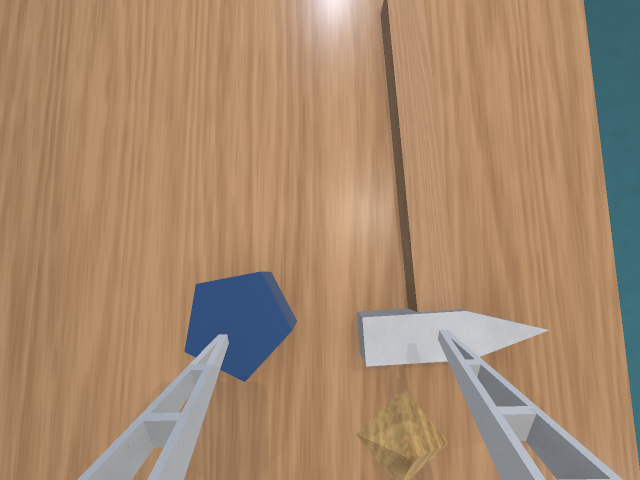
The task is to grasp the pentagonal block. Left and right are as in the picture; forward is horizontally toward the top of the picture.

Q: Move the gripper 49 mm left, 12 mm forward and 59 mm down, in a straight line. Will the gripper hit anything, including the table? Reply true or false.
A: true

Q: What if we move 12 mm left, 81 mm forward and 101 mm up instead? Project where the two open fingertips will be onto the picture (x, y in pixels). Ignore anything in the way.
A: (20, 15) and (561, 3)

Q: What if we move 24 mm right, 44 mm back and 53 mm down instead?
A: (287, 390) and (447, 387)

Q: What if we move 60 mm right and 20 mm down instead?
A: (345, 331) and (531, 327)

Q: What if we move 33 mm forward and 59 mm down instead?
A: (255, 272) and (404, 269)

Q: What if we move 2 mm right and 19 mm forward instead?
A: (232, 299) and (440, 295)

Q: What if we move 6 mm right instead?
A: (239, 338) and (450, 334)

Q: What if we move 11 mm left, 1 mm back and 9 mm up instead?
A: (198, 344) and (422, 340)

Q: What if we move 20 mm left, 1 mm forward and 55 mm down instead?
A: (224, 320) and (377, 317)
